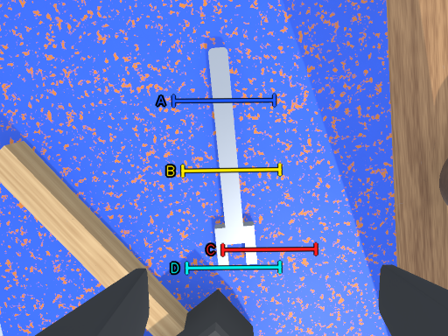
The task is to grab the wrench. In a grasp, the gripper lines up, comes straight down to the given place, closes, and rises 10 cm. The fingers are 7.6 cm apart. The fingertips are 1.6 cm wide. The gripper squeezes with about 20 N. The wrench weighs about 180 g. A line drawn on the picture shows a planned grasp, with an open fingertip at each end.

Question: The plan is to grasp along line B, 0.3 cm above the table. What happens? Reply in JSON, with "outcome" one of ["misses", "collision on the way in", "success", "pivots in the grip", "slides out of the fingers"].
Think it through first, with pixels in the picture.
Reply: Open fingertips: (182, 170) and (279, 169)
Way in: clear.
The fingers overlap it by 0.5 cm from their tips.
Width at the pads: 1.4 cm
Once gripped, the pads press on it head-on.
Weight: about 180 g
Center of mass: (229, 170), 0.1 cm horizontally from the middle of where it's gripped
The pads can hold that.
Answer: {"outcome": "success"}
